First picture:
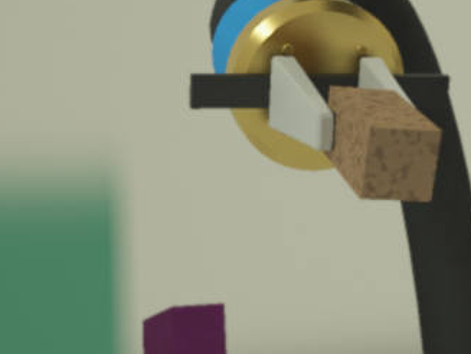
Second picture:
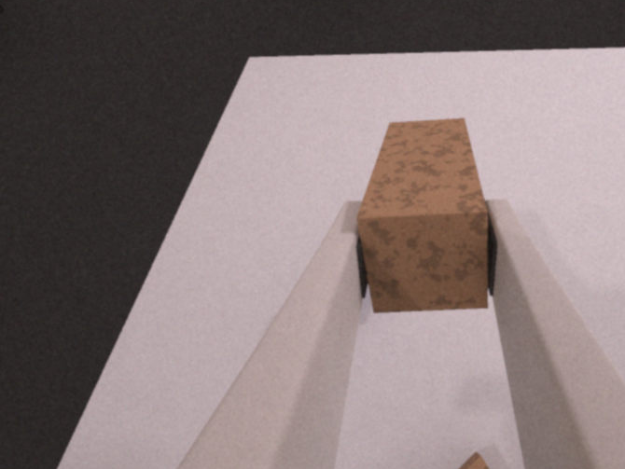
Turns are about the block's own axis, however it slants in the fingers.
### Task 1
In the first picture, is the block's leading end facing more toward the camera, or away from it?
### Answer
Toward
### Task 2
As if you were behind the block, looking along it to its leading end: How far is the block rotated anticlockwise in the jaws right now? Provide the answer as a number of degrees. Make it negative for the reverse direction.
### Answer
4
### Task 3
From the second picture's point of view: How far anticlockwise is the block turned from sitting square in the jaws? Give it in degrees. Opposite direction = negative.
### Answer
4
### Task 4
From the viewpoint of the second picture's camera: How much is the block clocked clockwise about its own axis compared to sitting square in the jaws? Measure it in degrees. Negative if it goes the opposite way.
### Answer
-4
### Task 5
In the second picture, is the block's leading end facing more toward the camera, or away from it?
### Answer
Away
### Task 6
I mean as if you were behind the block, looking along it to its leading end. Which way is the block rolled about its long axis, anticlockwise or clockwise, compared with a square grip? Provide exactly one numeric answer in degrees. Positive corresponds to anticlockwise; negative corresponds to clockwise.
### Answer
4
